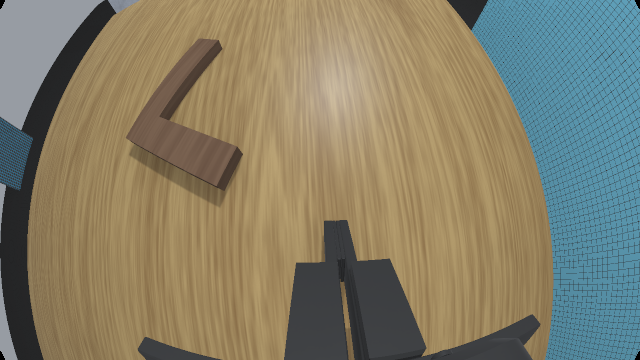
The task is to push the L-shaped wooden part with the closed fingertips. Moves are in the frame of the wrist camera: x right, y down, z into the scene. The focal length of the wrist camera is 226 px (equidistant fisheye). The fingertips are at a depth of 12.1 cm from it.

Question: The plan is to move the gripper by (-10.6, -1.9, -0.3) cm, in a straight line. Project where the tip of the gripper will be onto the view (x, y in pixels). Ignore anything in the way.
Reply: (164, 193)

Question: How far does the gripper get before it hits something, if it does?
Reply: All the way

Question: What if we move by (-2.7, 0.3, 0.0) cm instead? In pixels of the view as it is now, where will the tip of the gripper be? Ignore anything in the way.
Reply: (286, 236)
